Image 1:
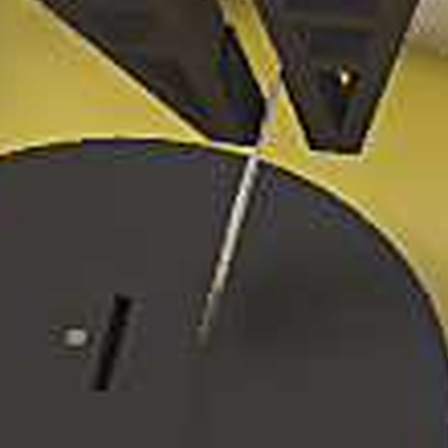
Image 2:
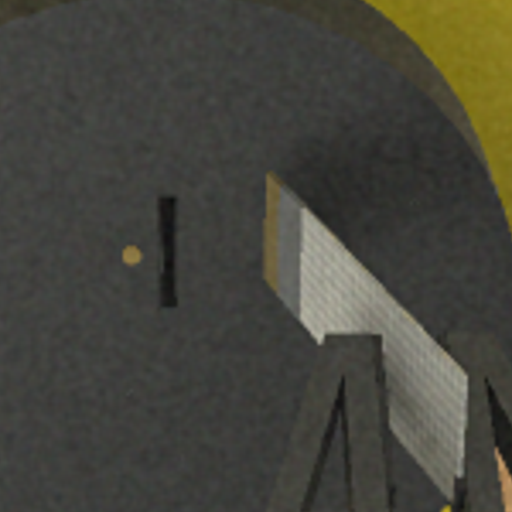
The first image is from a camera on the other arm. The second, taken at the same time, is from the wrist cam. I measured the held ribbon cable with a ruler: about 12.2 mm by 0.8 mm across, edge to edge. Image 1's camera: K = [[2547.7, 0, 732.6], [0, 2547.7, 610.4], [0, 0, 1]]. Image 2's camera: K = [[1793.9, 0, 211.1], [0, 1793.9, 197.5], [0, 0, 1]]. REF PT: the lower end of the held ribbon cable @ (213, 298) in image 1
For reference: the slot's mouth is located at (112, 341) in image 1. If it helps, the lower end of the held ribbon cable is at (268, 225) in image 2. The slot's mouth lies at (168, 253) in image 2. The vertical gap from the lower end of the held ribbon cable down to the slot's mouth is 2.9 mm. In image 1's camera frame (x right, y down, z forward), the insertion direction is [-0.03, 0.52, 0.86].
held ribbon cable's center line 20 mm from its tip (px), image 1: (246, 183)
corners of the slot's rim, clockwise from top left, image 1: (117, 293), (132, 295), (107, 391), (92, 389)
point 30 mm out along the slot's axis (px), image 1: (56, 155)
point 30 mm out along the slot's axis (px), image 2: (161, 399)
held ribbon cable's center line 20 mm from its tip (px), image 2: (341, 307)
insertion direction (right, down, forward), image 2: [0.00, -0.41, 0.91]
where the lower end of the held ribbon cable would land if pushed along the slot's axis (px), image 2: (268, 214)
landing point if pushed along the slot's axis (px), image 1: (217, 315)
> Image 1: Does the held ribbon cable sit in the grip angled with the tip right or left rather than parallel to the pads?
left
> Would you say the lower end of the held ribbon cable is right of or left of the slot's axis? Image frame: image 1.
right
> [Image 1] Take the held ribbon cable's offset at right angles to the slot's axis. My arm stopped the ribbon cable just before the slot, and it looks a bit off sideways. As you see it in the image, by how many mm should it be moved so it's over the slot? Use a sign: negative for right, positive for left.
+11.5 mm
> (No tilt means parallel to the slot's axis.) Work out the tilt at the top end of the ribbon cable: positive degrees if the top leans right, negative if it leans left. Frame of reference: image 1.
+17.2°
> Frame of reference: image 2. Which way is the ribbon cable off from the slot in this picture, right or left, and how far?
Right, 10.5 mm
